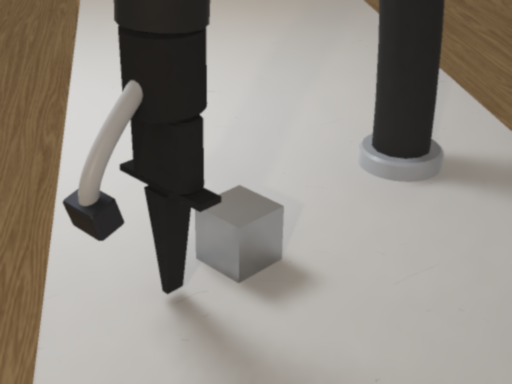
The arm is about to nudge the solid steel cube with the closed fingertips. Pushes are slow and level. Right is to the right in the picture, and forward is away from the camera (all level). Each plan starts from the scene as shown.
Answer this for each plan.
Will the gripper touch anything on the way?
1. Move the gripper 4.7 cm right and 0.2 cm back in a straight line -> No
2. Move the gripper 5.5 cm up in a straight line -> No
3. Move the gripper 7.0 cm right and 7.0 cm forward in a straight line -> Yes
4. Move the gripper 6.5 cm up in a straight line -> No
